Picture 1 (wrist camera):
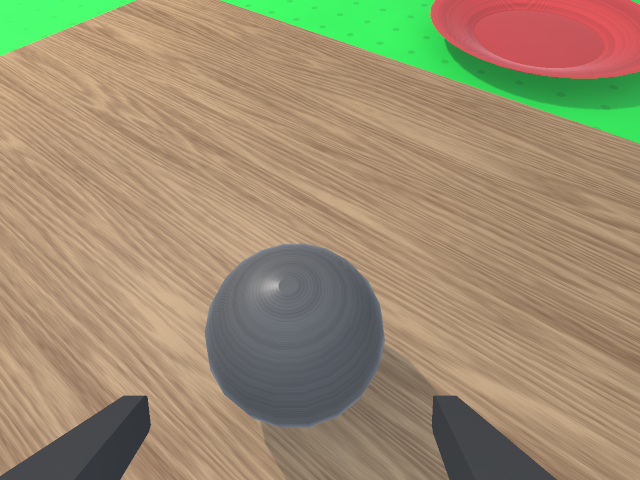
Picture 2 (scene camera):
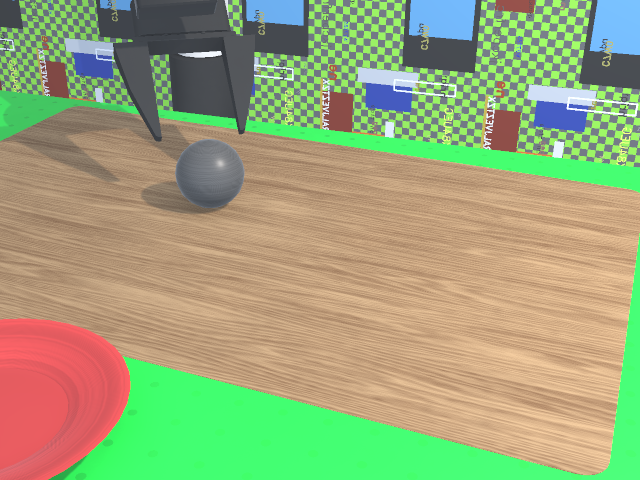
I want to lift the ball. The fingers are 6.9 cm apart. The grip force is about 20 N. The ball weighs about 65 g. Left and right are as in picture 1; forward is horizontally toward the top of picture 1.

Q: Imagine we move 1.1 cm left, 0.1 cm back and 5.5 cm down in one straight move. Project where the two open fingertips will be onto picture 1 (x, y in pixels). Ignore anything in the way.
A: (174, 455) and (369, 456)

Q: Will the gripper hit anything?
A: Yes.
